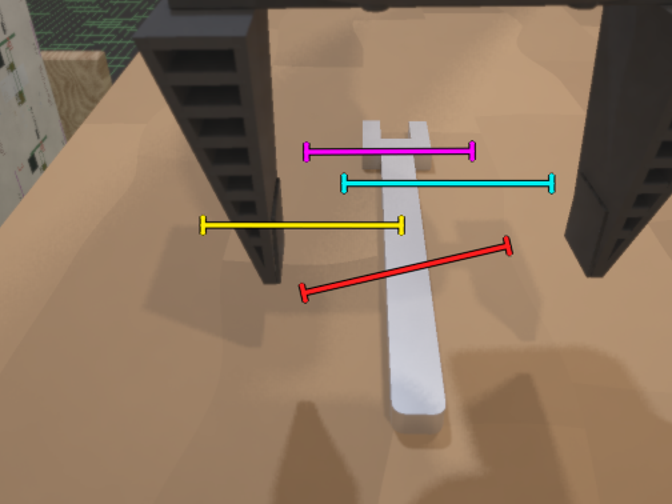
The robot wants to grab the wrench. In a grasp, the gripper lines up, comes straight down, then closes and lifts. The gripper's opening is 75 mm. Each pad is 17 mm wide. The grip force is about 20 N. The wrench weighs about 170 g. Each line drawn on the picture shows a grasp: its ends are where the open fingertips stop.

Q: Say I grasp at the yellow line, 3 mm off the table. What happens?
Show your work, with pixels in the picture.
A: Open fingertips: [203, 225] and [401, 225]
Way in: a finger hits the wrench at [404, 228].
Answer: A finger hits the wrench on the way in.
